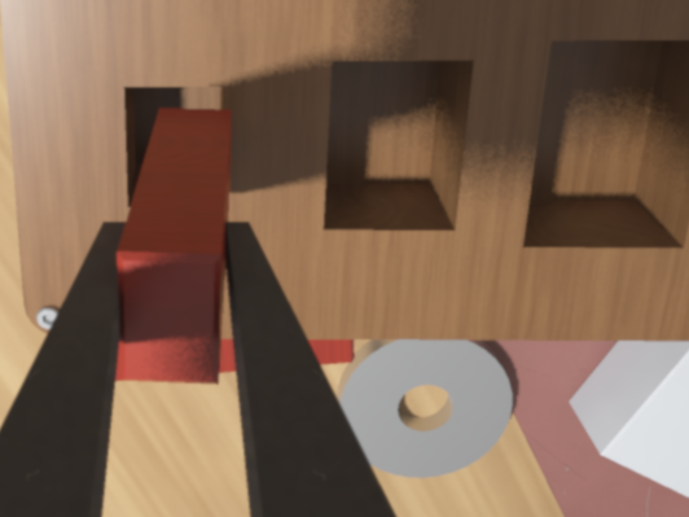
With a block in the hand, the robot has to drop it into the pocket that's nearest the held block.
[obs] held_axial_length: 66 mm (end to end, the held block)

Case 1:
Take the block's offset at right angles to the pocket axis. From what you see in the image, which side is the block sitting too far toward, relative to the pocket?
The right
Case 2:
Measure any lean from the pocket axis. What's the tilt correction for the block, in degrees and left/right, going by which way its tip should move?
3° left
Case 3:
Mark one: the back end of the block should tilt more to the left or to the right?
right
